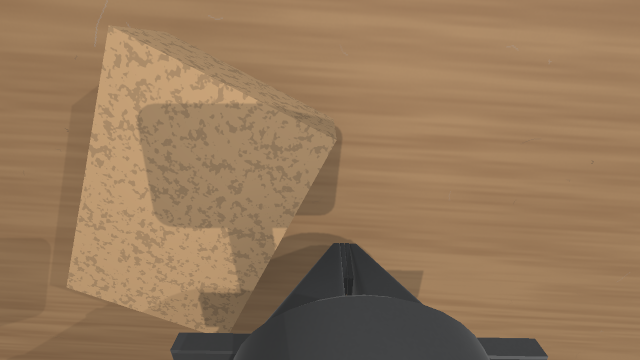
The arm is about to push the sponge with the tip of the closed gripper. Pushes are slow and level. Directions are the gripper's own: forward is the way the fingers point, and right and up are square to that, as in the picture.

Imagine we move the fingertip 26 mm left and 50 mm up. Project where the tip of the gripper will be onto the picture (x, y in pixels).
(280, 141)

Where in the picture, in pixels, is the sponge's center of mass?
(199, 203)

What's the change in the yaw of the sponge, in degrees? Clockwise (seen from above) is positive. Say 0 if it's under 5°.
-28
